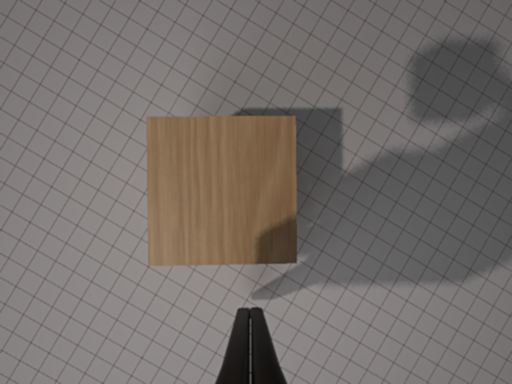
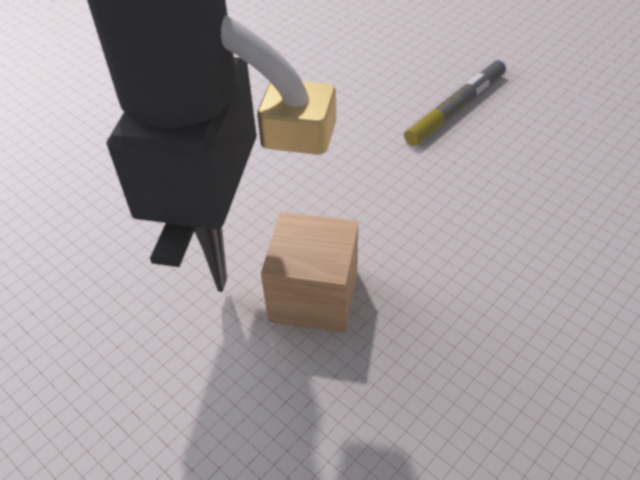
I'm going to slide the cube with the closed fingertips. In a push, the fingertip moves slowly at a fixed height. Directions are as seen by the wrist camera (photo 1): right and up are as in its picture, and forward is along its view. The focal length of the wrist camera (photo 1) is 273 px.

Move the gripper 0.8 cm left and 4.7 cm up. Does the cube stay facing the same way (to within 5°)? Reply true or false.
true
